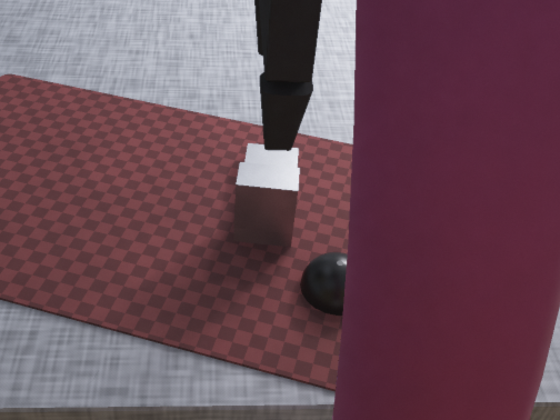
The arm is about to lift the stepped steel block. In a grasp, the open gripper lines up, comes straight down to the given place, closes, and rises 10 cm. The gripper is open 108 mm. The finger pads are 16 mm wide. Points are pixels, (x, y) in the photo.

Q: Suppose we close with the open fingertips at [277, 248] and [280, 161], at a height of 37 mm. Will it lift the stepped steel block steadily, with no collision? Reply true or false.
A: true
